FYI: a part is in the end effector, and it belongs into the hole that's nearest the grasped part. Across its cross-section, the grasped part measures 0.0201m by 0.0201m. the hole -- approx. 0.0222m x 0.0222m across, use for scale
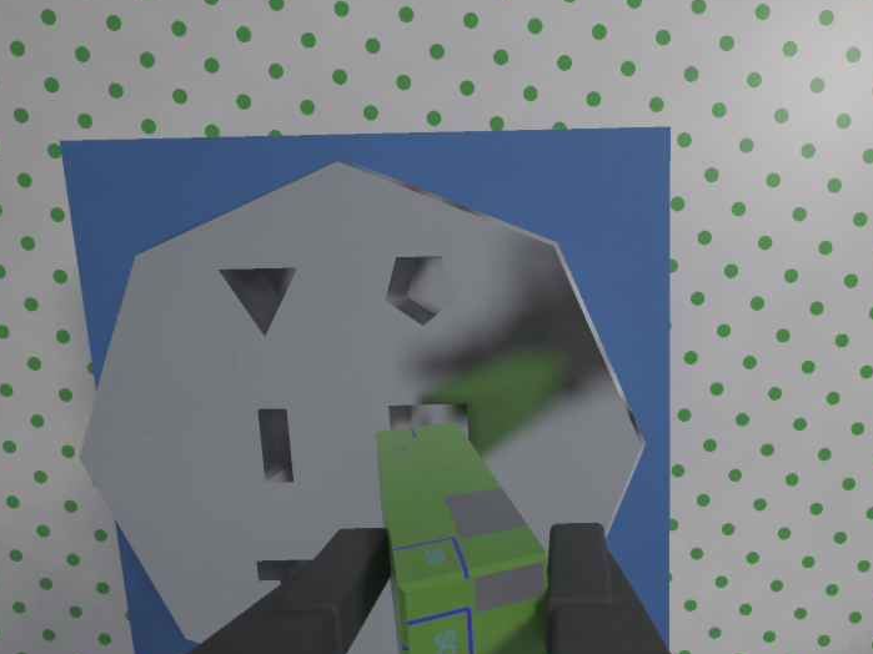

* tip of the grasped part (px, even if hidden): [419, 463]
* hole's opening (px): [429, 442]
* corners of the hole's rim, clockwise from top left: [388, 405], [466, 403], [470, 478], [393, 480]
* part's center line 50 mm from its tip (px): [450, 554]
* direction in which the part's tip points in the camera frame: [-0.37, -0.11, 0.92]
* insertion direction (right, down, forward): [0.00, -0.14, 0.99]
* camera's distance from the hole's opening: 16.5 cm
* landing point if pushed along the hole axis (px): [432, 445]
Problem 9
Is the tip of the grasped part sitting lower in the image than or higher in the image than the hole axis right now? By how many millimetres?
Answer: lower, 0.9 mm
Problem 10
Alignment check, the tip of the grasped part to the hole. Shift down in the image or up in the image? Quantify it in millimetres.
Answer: up, 0.9 mm
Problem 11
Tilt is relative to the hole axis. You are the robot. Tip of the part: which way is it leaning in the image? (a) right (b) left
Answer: b
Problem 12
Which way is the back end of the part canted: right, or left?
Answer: It's canted right.
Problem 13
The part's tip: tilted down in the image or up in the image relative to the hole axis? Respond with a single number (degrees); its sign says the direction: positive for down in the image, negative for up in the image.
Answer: 0.8
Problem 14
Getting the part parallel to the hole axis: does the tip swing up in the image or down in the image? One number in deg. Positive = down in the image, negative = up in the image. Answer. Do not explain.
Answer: -0.8
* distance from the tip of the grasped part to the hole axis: 1.2 mm
